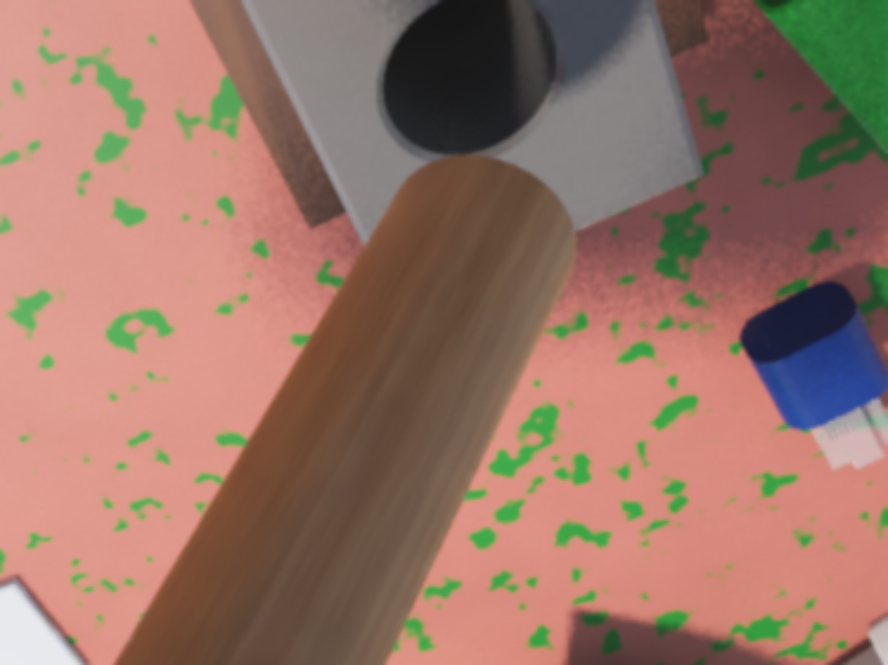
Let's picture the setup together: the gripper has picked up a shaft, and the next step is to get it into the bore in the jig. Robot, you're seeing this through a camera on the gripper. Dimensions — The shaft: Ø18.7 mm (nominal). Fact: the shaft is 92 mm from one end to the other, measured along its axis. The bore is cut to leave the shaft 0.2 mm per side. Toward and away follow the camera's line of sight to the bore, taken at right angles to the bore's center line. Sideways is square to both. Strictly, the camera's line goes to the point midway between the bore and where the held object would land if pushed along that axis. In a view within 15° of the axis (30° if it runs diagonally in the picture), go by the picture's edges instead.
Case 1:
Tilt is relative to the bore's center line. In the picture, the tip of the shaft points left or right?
right
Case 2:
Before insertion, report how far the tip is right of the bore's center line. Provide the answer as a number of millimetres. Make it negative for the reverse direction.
-3.8
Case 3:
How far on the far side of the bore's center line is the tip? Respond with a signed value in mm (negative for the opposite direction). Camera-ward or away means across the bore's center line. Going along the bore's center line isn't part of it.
1.4
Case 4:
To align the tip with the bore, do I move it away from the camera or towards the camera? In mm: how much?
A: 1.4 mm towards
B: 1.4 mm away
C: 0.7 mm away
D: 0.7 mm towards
A
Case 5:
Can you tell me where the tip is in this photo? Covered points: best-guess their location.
(486, 226)
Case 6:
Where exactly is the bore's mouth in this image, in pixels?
(470, 79)
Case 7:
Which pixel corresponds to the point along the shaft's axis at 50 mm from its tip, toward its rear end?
(284, 603)
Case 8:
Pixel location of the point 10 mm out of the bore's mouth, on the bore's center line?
(487, 122)
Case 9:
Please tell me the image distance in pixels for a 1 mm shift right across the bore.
9.7
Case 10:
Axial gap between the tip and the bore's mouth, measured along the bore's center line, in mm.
25.7 mm
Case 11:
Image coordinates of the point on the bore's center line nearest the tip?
(519, 199)
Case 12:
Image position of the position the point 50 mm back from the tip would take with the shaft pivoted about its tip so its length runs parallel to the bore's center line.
(618, 589)
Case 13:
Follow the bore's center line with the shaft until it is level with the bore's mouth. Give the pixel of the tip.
(441, 105)
